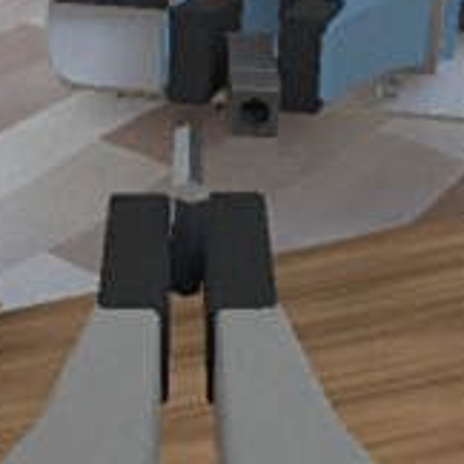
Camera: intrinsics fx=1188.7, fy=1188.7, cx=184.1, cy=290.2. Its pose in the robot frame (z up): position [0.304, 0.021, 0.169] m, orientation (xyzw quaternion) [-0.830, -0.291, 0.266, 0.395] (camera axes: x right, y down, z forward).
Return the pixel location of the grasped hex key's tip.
[188, 137]
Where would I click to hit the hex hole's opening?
[254, 113]
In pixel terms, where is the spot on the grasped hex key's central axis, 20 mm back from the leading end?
[187, 212]
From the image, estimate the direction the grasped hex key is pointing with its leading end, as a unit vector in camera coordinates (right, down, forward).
[0.01, -0.60, 0.80]
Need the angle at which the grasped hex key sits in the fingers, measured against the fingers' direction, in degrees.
4.8
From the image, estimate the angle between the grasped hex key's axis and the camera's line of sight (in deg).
29.8
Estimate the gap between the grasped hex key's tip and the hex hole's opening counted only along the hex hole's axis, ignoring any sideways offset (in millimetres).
0.3
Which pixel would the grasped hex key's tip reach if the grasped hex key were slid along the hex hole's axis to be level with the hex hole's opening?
[188, 136]
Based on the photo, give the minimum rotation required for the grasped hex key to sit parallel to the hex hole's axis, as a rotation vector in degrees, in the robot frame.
[-3, -3, 1]
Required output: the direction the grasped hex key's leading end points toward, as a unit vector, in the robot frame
[-0.69, 0.72, 0.05]
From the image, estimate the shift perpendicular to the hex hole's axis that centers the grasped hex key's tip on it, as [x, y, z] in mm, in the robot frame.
[7.1, 7.3, 1.5]
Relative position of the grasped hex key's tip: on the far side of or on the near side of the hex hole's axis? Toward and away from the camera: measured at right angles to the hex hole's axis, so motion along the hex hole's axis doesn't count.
far side
